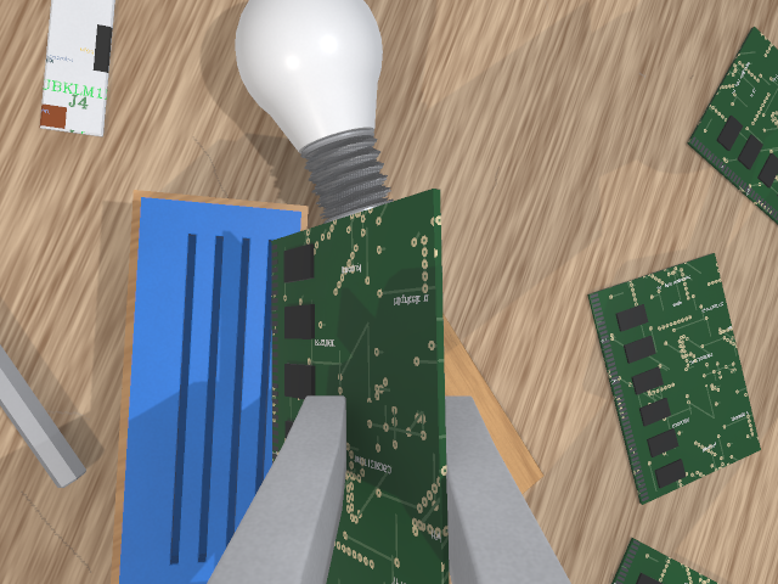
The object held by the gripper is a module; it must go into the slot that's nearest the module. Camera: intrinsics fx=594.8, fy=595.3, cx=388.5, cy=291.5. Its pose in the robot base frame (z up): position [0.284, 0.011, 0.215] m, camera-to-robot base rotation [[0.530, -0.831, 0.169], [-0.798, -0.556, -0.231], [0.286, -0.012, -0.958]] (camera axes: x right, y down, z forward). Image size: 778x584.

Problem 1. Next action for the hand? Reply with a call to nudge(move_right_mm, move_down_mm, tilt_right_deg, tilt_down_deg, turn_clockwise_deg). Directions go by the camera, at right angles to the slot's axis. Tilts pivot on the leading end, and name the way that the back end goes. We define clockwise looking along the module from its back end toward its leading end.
nudge(-0.9, -1.8, -18, 3, 2)
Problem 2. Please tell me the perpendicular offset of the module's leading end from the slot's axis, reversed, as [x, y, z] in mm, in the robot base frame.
[1.1, 1.7, 0.0]
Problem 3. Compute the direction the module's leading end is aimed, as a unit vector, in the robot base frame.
[-0.22, 0.23, -0.95]
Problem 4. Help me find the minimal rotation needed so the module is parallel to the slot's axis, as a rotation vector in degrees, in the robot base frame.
[-14, -13, 0]
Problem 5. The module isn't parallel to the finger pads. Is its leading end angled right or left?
left
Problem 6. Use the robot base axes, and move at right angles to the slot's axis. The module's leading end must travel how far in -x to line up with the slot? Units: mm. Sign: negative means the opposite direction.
-1.1
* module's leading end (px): x=274, y=418
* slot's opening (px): x=264, y=398
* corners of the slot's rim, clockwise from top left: x=268, y=245, x=275, y=246, x=260, y=551, x=252, y=552
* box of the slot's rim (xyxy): [252, 245, 275, 552]
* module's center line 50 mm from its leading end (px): x=382, y=446
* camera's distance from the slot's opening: 18.2 cm
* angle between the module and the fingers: 43°
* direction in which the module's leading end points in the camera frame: [-0.57, 0.06, 0.82]
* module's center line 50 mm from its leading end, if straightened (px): x=302, y=470
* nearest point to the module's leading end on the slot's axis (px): x=271, y=411
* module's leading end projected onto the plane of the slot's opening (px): x=267, y=404
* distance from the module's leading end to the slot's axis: 2.0 mm
